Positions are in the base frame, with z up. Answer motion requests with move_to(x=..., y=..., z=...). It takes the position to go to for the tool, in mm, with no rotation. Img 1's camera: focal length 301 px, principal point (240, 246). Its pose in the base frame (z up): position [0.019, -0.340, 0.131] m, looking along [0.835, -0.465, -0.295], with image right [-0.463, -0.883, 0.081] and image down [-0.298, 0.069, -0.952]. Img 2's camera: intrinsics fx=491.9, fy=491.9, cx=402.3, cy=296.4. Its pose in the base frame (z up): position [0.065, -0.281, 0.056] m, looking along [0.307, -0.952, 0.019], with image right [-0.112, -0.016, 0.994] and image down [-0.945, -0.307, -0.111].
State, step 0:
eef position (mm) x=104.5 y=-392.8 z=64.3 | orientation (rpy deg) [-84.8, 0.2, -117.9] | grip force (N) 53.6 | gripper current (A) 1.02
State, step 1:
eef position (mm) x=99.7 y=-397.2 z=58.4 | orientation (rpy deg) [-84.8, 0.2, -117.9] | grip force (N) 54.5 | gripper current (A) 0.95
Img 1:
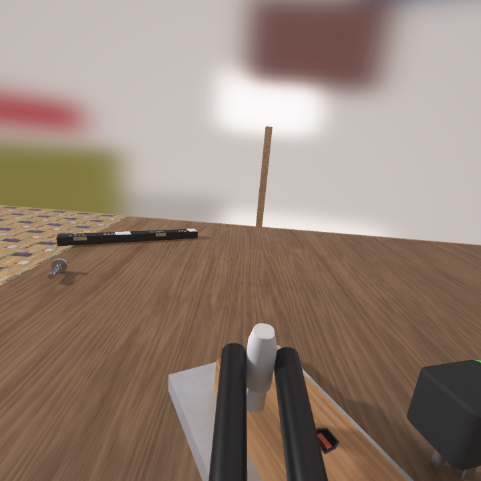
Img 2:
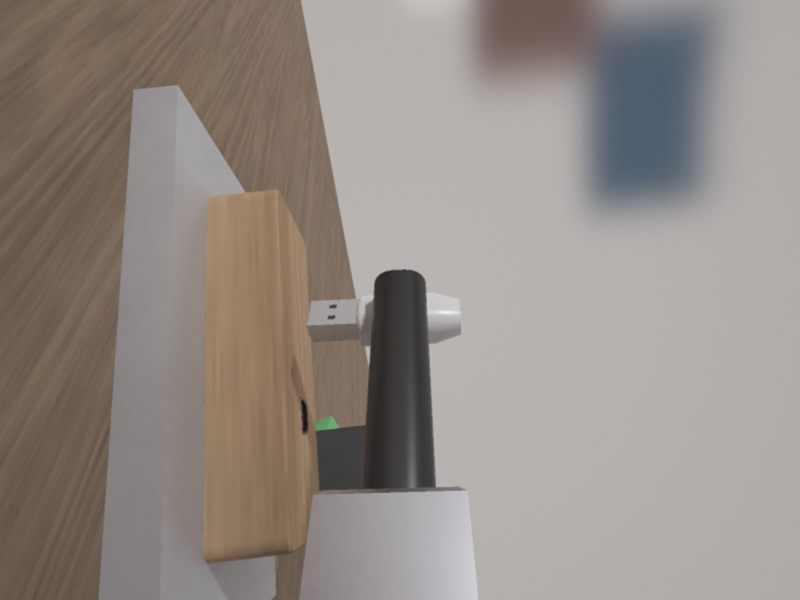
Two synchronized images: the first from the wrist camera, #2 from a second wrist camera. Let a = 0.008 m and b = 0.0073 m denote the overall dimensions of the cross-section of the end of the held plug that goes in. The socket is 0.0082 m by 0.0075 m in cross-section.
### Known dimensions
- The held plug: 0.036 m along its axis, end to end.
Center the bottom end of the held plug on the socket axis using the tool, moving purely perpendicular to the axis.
move_to(x=79.9, y=-418.0, z=58.4)
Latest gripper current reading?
0.95 A
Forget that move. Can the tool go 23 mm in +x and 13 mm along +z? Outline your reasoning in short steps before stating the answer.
Now at x=99.7 y=-397.2 z=58.4
Move by x=23.0 y=0.0 z=13.0
x: 99.7 + 23.0 = 122.7
y: -397.2 + 0.0 = -397.2
z: 58.4 + 13.0 = 71.4
Answer: move_to(x=122.7, y=-397.2, z=71.4)
